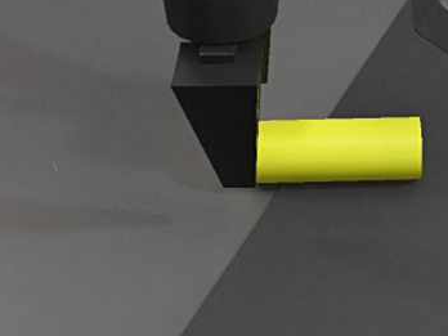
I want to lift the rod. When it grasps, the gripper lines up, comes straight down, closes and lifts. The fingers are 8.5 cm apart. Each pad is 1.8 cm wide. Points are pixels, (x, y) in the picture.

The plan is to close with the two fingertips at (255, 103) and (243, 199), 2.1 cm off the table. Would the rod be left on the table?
No.
